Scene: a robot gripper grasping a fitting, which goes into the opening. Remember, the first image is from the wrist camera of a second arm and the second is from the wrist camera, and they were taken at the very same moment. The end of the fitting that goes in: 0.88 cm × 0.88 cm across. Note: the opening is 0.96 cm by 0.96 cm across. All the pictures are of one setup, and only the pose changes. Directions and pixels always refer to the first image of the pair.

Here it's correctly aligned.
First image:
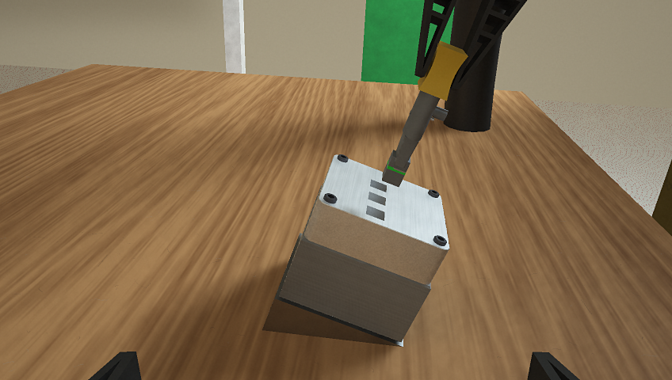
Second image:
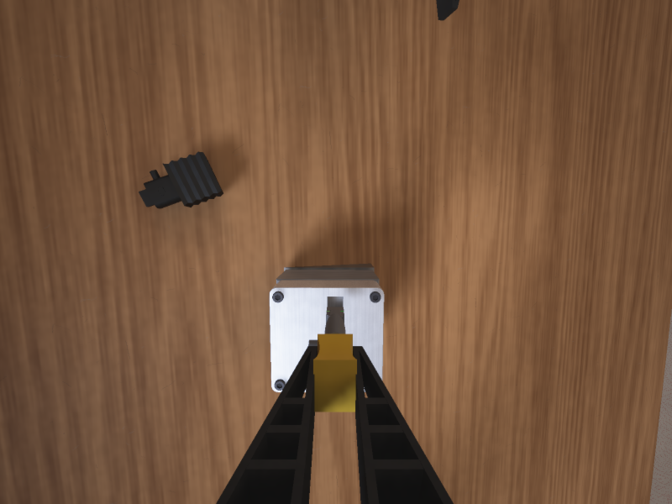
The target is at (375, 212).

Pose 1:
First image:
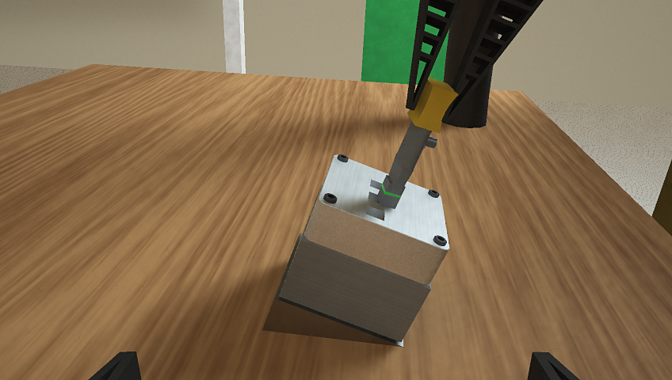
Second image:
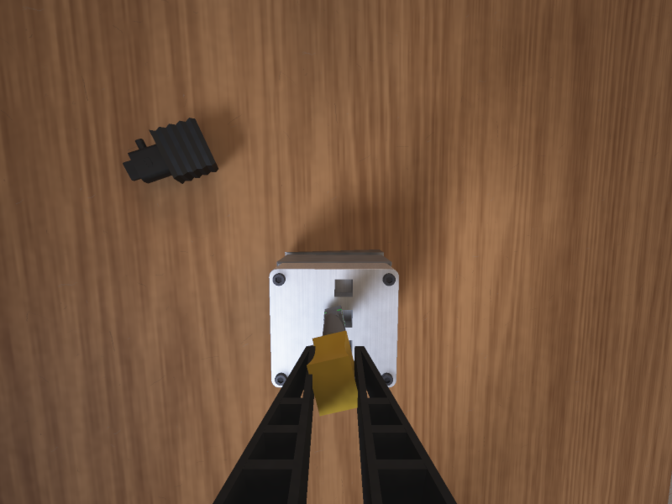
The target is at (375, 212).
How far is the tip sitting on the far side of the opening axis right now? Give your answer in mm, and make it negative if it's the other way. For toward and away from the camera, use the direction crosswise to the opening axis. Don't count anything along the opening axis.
14.8

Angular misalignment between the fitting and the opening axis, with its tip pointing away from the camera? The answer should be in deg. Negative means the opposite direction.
0

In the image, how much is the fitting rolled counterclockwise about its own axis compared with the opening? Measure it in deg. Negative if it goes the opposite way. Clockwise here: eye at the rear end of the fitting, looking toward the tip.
14

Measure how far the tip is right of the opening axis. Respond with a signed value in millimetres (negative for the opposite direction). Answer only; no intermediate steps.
2.5

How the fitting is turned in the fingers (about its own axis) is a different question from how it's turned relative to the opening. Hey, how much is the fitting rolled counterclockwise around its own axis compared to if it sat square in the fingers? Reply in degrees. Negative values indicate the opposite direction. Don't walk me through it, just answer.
14
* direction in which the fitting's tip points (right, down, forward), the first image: [-0.34, 0.84, 0.43]

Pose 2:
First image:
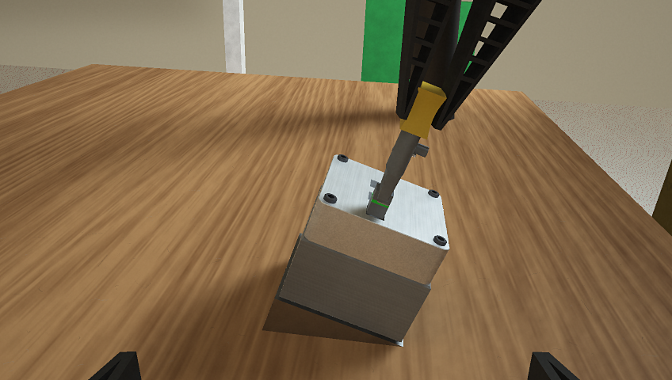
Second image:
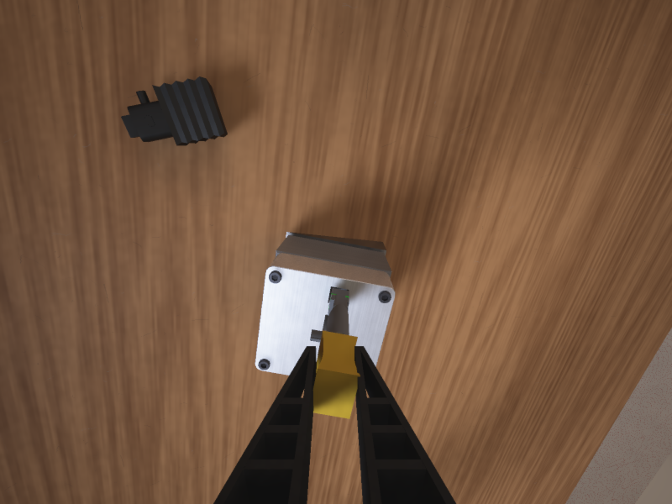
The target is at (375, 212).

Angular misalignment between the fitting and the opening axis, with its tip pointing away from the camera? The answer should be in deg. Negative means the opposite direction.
0

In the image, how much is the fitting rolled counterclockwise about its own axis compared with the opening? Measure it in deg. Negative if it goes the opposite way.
0

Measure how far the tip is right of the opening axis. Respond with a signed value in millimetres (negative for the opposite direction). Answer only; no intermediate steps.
-0.4

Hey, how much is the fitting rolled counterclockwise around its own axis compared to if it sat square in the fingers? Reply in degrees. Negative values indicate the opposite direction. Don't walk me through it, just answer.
-10
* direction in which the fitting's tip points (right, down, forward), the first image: [-0.34, 0.84, 0.43]

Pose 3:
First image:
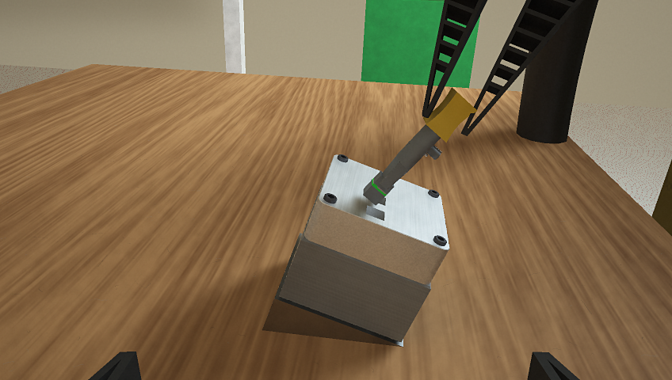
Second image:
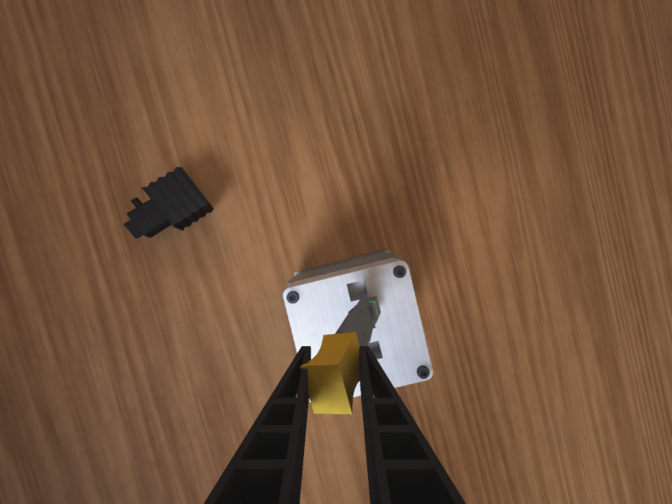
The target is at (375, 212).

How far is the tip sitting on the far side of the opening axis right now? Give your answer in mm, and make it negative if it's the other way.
7.5

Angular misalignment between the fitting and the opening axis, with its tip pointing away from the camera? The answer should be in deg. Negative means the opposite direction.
-9

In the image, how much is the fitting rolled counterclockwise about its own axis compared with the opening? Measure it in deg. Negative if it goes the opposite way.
0

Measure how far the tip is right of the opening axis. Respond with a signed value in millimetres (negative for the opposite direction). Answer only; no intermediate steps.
-6.0

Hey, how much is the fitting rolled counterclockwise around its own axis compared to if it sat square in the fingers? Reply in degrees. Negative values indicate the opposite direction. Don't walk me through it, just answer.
15
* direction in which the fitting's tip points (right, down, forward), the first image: [-0.65, 0.70, 0.30]

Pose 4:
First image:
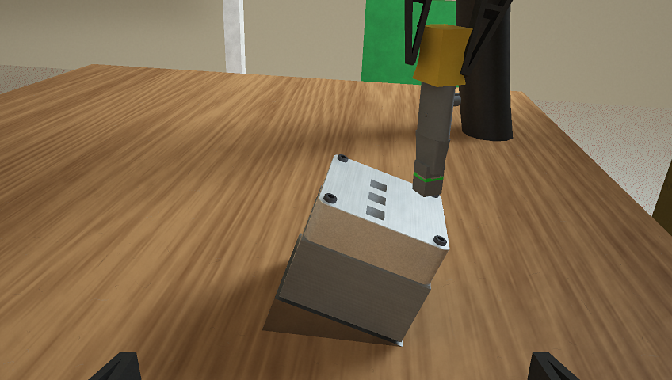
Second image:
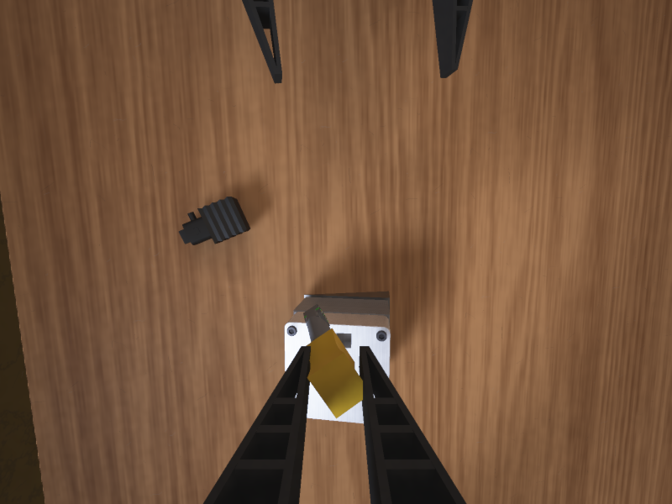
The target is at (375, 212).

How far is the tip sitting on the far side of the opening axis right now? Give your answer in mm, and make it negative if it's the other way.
-23.9

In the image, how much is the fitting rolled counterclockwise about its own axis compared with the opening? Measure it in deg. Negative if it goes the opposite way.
32

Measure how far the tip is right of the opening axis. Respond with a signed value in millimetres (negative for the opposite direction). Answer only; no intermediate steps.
16.6

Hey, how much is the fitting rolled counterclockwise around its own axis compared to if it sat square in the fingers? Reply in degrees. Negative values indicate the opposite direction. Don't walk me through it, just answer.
32
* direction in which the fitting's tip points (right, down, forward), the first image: [-0.02, 0.91, 0.41]

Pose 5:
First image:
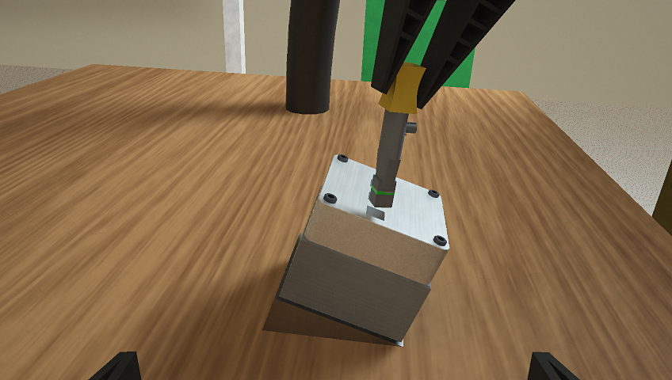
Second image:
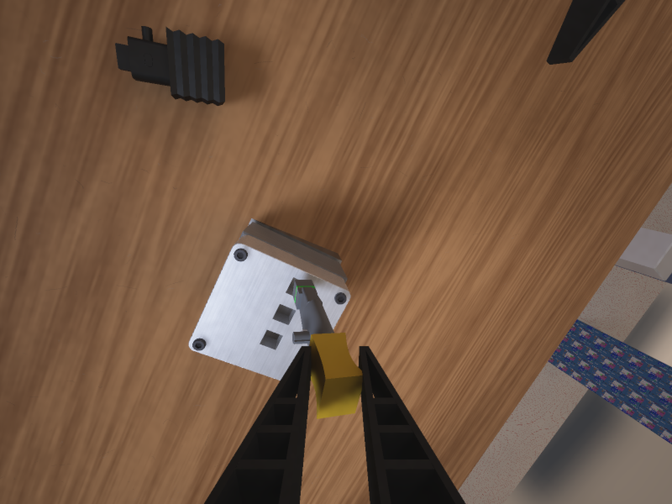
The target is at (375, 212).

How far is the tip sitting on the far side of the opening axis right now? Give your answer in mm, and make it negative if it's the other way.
-4.3

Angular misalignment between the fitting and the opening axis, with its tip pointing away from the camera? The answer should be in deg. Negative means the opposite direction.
-3

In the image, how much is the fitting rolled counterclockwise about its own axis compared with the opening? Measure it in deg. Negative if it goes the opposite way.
19

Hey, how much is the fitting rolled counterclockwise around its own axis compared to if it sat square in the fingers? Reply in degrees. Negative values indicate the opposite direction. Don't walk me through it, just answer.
-11
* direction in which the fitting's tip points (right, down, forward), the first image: [-0.13, 0.93, 0.35]
